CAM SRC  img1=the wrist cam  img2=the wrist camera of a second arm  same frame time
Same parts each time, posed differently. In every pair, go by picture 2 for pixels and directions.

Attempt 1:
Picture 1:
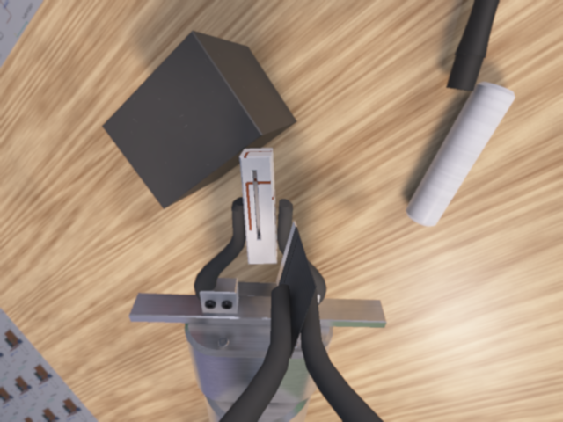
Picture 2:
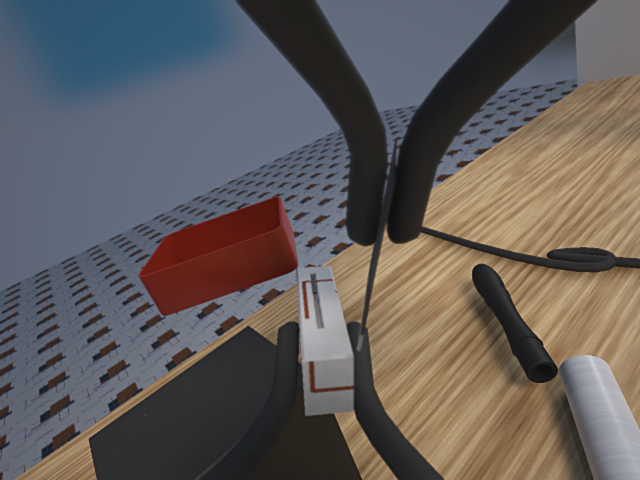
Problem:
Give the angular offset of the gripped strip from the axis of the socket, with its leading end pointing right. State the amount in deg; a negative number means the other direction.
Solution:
-7.7
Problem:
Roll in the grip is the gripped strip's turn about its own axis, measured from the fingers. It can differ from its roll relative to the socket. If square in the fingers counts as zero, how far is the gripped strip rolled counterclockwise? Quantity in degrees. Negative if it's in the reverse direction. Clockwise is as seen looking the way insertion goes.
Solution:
-16.1
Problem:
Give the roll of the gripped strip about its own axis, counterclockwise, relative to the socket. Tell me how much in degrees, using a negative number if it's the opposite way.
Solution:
-15.7
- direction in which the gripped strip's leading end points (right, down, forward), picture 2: [-0.10, 0.87, 0.48]
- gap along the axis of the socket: 5.9 mm

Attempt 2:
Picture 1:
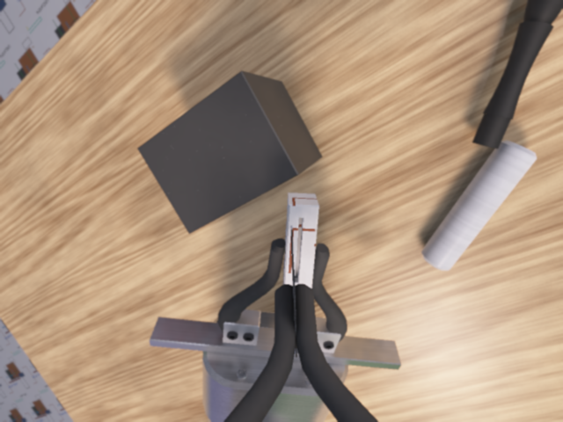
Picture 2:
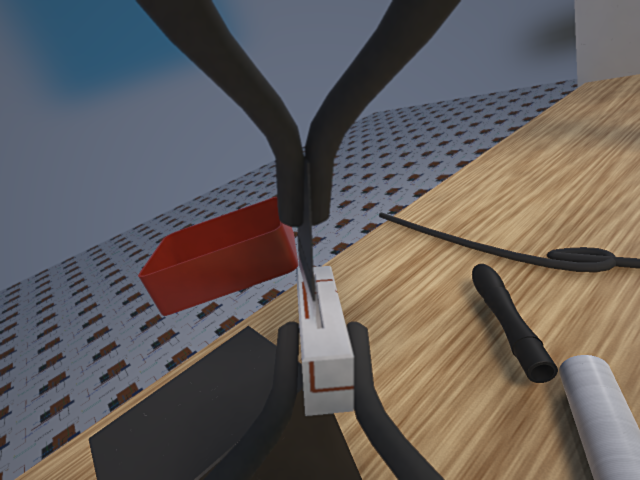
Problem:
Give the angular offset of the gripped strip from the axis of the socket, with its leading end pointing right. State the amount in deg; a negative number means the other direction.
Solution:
0.0
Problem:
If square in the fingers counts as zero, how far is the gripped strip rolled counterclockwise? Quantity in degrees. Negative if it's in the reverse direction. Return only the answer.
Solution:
0.0
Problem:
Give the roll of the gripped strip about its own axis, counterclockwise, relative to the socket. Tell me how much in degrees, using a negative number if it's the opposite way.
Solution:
5.1
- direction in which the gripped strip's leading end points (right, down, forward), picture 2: [0.03, 0.92, 0.40]
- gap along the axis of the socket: 3.8 mm

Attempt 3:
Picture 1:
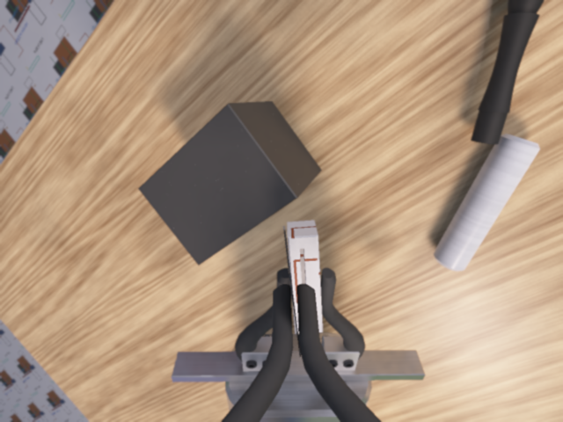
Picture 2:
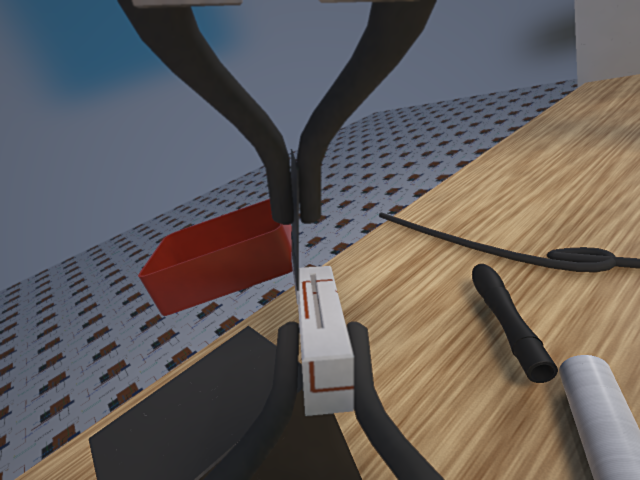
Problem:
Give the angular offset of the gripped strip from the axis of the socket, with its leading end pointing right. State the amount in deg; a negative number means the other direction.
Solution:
-2.9
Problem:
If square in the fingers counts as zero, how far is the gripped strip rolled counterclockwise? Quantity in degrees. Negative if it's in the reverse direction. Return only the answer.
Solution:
4.3
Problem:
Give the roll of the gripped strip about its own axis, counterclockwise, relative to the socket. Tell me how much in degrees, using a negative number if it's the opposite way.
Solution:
2.0
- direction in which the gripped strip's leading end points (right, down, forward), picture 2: [-0.02, 0.92, 0.39]
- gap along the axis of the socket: 0.2 mm

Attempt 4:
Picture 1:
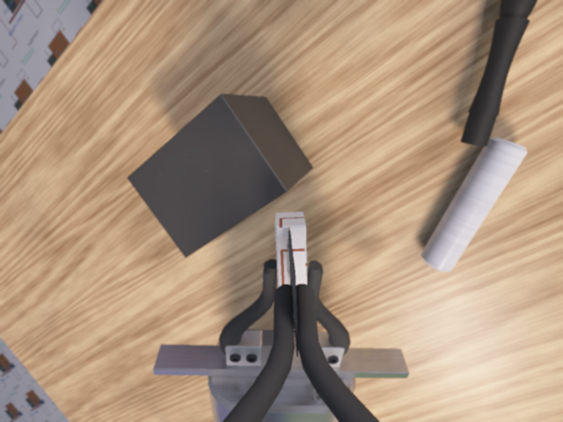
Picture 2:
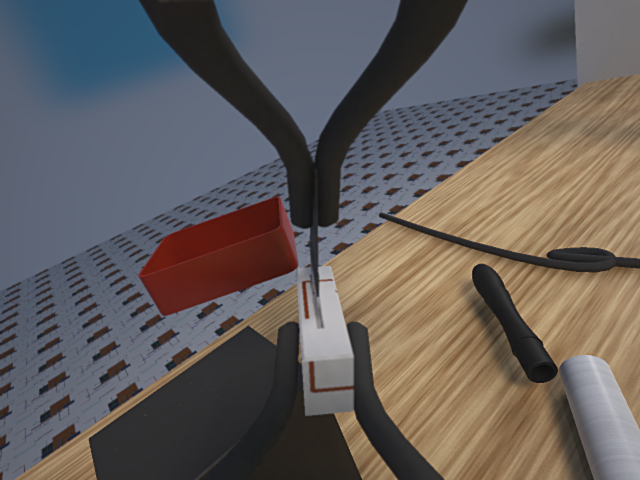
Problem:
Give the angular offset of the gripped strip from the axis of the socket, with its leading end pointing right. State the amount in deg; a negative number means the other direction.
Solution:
-1.1
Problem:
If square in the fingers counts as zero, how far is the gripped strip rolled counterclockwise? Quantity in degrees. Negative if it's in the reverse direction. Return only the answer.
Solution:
0.0
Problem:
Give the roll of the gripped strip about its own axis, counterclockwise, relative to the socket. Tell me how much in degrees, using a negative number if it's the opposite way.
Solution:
0.0
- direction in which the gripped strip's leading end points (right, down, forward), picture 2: [0.01, 0.93, 0.38]
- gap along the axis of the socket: 0.6 mm

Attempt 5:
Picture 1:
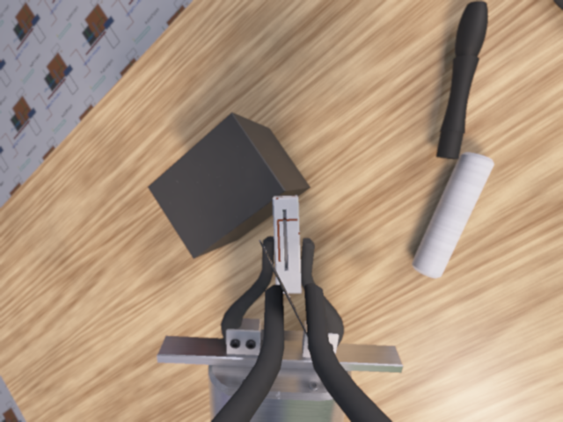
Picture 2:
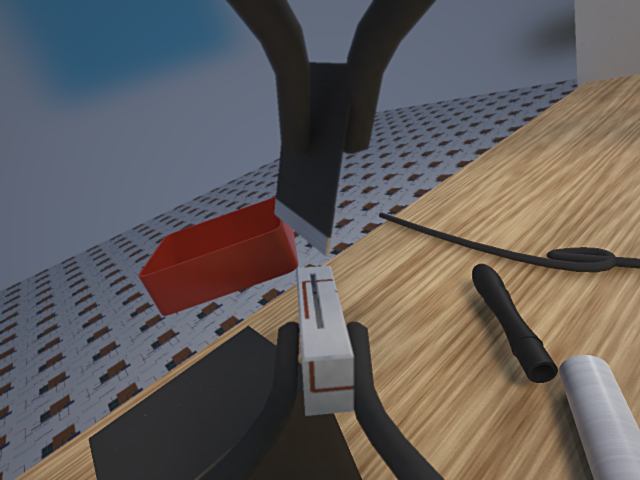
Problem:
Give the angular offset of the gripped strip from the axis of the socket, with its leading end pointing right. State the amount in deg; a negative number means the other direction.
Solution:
-9.0
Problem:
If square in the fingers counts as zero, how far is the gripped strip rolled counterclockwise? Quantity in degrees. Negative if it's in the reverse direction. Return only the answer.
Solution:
24.5
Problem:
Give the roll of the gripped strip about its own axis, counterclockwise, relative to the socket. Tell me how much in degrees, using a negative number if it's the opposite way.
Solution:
24.4
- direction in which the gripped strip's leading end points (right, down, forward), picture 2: [-0.13, 0.92, 0.37]
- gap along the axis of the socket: 21.8 mm
